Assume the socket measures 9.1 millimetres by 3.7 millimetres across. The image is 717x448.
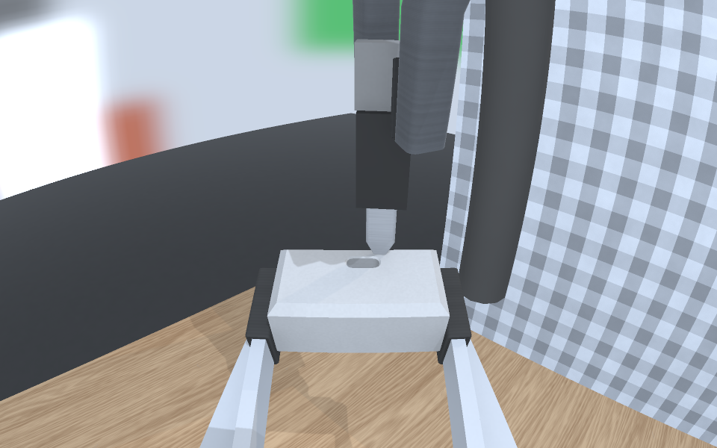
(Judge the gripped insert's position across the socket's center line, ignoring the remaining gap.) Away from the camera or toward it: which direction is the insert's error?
Away from the camera.
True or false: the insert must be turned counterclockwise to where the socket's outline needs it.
True
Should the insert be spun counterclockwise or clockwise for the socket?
Counterclockwise
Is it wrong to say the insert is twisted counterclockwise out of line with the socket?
Yes
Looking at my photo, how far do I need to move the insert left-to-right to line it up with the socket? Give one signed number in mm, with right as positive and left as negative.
-4.6 mm
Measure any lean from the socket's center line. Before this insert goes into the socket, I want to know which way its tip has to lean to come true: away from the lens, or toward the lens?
Away from the lens
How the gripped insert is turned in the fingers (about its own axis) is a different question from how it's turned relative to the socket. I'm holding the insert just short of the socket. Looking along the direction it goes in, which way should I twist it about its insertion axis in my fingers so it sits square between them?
Counterclockwise
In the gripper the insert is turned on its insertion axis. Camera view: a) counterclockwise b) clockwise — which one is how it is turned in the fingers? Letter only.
b
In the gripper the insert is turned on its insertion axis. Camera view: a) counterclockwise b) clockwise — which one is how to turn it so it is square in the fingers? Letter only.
a
